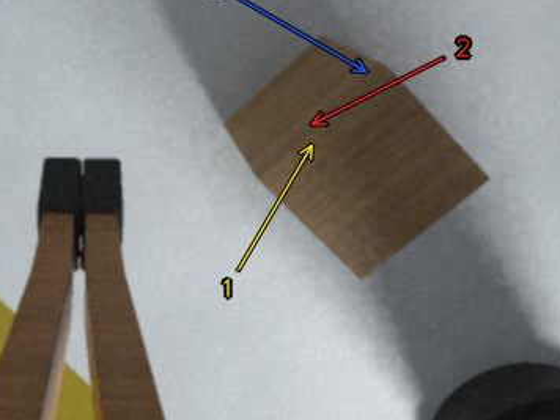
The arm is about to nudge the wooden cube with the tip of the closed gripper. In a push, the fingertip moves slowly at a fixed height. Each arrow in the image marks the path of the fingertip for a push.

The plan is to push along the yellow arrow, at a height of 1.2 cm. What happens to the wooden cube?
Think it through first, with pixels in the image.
The push goes from (238, 270) to (311, 145).
In the image, it goes mostly up.
The center of mass is at (340, 148). Projected to the push's height, it's at (323, 133).
The push's line passes through the center of mass.
Pushing up, through the center of mass, slides it with almost no turn.
Answer: It slides along with almost no turn.
